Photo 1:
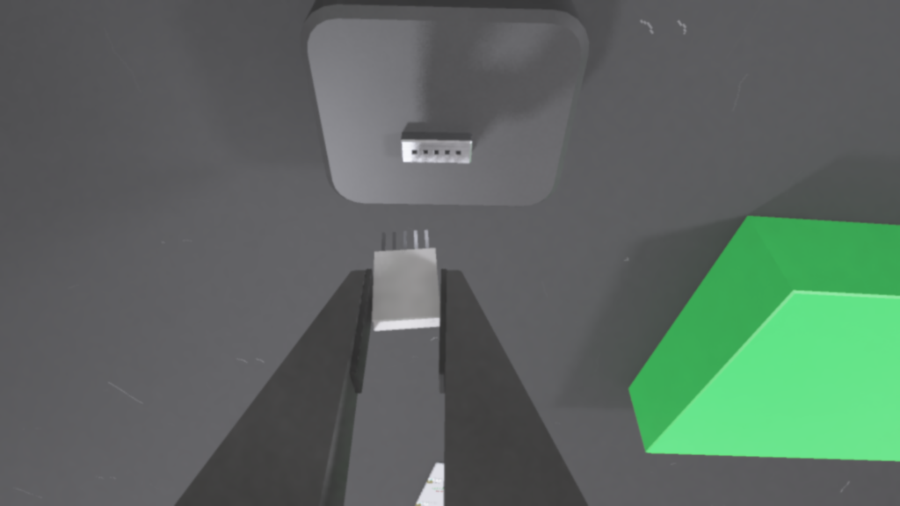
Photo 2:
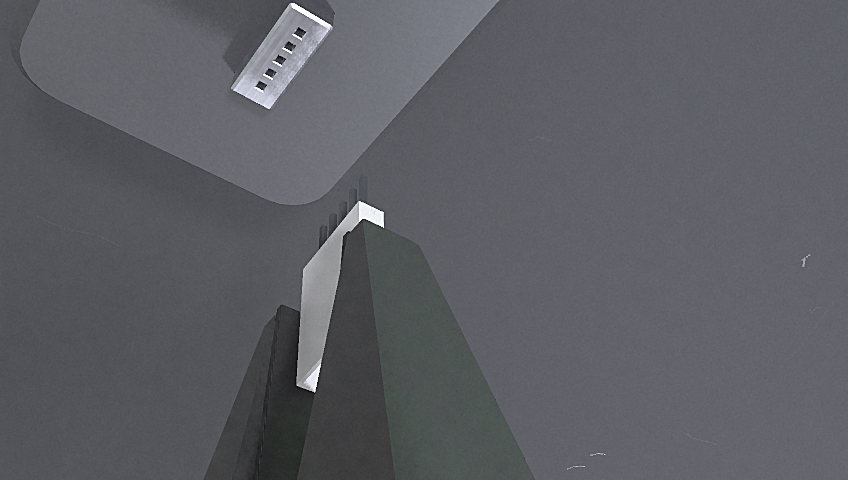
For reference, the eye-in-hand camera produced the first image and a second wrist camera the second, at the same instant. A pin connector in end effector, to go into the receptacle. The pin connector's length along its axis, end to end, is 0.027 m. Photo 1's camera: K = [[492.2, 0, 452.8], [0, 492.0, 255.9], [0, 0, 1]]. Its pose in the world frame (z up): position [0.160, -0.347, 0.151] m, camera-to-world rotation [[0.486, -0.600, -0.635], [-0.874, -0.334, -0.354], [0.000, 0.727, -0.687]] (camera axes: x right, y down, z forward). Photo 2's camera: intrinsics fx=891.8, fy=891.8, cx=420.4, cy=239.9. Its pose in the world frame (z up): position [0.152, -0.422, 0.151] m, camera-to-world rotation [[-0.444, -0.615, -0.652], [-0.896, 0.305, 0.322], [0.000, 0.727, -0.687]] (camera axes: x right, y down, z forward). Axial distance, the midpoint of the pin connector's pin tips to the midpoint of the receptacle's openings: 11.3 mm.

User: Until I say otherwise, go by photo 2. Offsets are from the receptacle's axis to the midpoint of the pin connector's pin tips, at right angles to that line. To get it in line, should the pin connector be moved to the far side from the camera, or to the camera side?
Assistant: To the camera side, 13 mm.
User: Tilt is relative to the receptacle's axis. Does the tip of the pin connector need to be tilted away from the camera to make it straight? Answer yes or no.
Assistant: no
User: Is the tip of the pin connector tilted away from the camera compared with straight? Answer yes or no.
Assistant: yes
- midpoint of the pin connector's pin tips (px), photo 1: [404, 232]
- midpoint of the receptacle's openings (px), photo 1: [436, 152]
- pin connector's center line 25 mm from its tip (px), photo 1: [407, 317]
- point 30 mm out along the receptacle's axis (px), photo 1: [432, 244]
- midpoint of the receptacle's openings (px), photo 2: [280, 60]
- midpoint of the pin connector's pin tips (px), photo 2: [342, 202]
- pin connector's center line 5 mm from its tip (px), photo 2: [342, 228]
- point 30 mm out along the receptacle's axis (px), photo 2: [249, 226]
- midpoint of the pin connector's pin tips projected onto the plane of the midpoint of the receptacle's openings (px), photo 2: [347, 147]
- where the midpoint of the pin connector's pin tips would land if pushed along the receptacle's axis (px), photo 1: [407, 201]
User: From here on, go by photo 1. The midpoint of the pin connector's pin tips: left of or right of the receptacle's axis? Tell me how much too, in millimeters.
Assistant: left, 6 mm
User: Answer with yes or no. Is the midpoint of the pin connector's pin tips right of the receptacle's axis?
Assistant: no
